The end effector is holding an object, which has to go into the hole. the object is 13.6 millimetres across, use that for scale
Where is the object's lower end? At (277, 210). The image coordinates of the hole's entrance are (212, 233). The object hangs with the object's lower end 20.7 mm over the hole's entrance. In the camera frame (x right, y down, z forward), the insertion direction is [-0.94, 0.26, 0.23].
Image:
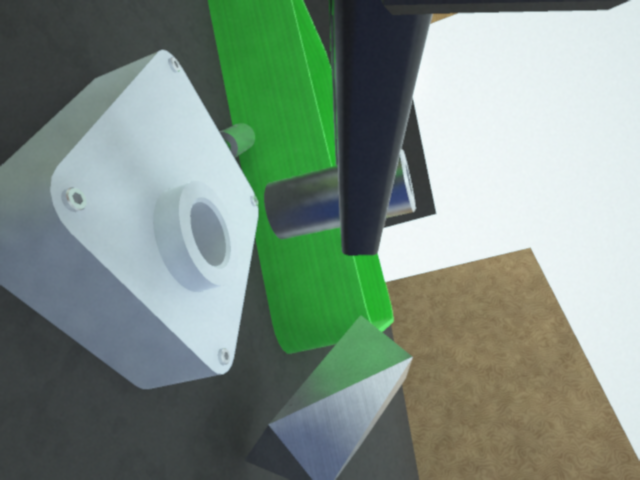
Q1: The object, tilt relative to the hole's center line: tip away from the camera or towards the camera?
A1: away

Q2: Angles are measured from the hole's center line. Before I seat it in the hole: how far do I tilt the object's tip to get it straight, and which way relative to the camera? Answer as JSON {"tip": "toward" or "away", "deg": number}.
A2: {"tip": "toward", "deg": 4}
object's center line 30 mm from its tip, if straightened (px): (404, 173)

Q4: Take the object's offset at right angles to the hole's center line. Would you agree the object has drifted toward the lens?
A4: Yes

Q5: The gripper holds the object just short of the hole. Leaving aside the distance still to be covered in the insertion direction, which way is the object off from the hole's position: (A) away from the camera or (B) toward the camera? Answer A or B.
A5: B
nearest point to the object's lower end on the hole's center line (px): (285, 211)
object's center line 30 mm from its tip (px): (405, 180)
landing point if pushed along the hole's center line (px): (200, 233)
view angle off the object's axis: 68°
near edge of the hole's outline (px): (195, 237)
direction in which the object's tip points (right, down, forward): [-0.94, 0.19, 0.30]
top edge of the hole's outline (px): (201, 200)

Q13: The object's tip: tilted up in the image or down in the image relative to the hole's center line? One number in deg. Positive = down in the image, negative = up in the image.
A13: -3
